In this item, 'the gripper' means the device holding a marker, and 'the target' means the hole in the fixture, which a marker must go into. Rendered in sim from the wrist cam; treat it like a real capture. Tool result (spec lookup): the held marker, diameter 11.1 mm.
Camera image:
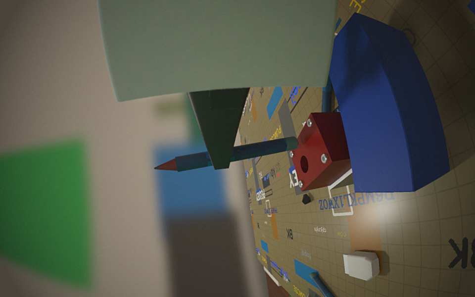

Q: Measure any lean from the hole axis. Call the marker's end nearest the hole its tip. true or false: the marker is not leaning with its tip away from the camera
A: false
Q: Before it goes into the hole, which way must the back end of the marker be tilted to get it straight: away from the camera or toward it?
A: The back end must be tilted 7° away from the camera.
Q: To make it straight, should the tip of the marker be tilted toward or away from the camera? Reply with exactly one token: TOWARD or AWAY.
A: TOWARD
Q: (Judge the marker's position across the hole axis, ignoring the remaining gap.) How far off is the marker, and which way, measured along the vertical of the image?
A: 19.0 mm toward the top
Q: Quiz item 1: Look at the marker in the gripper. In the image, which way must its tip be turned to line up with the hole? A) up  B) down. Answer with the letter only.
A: B
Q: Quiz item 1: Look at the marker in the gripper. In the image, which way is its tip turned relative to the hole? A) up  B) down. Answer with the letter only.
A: A
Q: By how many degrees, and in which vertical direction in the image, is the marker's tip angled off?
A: 5° up
